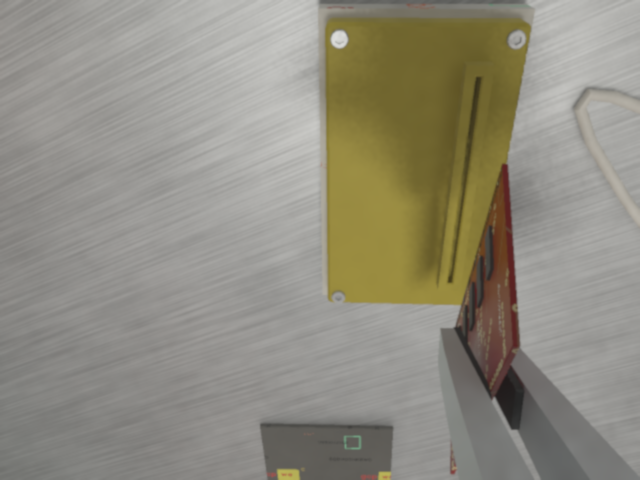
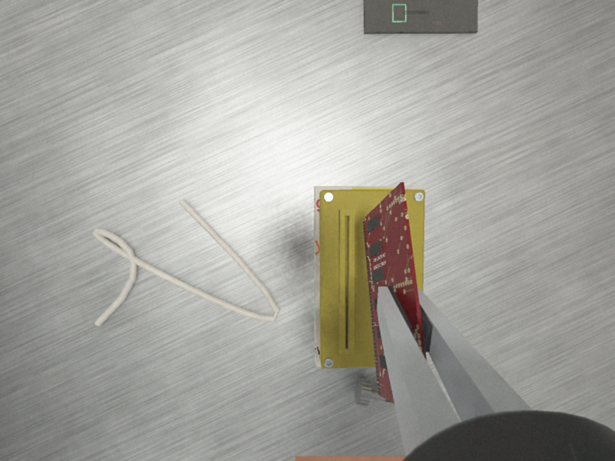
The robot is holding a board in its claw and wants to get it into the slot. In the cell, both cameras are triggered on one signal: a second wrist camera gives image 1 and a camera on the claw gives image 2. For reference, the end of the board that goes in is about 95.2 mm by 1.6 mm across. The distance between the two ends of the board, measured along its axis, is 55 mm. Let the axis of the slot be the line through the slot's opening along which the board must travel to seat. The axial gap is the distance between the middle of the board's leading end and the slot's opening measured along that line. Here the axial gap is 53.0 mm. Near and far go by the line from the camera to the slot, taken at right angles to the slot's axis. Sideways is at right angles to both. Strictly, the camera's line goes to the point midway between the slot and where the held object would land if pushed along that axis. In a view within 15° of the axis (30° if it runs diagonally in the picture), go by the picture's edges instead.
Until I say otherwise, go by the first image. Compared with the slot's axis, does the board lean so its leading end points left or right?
Right
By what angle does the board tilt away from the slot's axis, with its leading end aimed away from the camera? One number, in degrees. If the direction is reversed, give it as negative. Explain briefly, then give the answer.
Leading end at (474, 266)
30 mm back along its center line: (475, 346)
If it were straight, that would be at (493, 325)
The difference has a component of 20.0 px away from the camera
At about 2.53 px/mm, that's 20.0 / 2.53 = 7.9 mm
Its rear end leans asin(7.9 / 30) = 15° that way, so its leading end points toward the camera
Final answer: -15
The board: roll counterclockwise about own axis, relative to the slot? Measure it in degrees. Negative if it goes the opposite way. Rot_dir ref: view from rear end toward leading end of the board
0
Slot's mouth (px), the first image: (462, 191)
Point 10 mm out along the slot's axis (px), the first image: (467, 202)
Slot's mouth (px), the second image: (347, 283)
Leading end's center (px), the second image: (370, 301)
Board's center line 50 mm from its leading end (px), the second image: (411, 291)
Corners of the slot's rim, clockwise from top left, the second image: (345, 218), (348, 218), (348, 346), (345, 346)
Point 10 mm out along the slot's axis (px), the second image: (349, 286)
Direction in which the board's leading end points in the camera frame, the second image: [-0.16, 0.27, 0.95]
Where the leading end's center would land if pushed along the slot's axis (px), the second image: (353, 280)
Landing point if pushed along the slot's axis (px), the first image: (451, 195)
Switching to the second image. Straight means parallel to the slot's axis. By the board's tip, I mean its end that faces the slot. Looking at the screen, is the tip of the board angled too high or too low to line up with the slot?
Too low
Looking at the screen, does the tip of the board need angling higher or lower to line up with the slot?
Higher
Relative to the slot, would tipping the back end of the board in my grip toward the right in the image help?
No
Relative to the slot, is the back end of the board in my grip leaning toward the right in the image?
Yes
